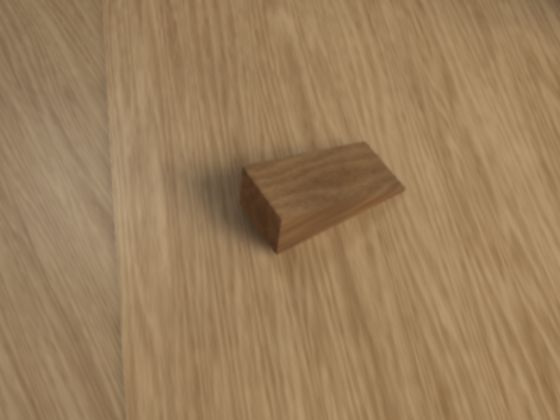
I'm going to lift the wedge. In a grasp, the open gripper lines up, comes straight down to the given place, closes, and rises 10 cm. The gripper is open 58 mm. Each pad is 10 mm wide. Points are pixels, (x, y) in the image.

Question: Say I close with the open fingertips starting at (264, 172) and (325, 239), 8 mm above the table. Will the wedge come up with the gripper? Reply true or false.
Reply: true
